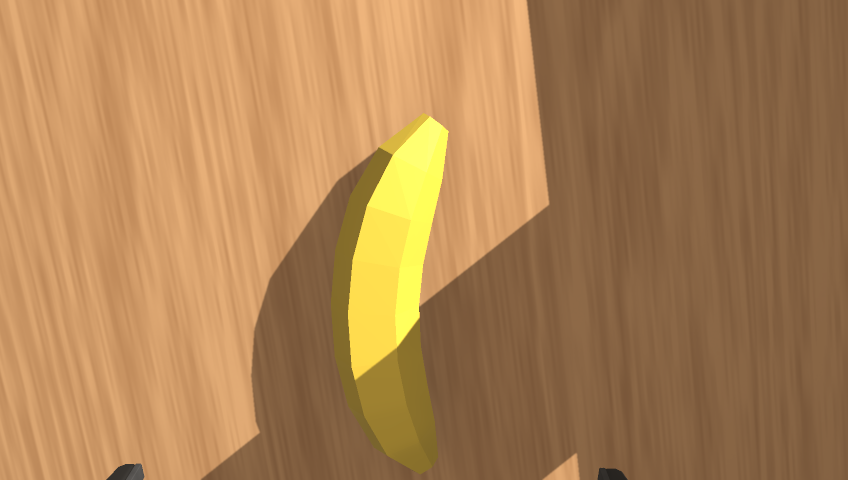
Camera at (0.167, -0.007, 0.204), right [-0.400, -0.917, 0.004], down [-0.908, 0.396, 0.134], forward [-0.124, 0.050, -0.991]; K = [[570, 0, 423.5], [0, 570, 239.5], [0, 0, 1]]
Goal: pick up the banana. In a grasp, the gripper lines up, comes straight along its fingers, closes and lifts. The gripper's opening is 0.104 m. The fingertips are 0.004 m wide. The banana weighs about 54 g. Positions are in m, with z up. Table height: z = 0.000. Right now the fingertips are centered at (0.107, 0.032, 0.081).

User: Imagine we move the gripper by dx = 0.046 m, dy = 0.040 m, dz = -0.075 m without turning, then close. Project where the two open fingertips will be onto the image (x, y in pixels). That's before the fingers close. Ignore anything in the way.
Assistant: (84, 286) and (379, 290)

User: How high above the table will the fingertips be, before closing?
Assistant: 0.006 m

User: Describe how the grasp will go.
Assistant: A finger hits the banana on the way in.
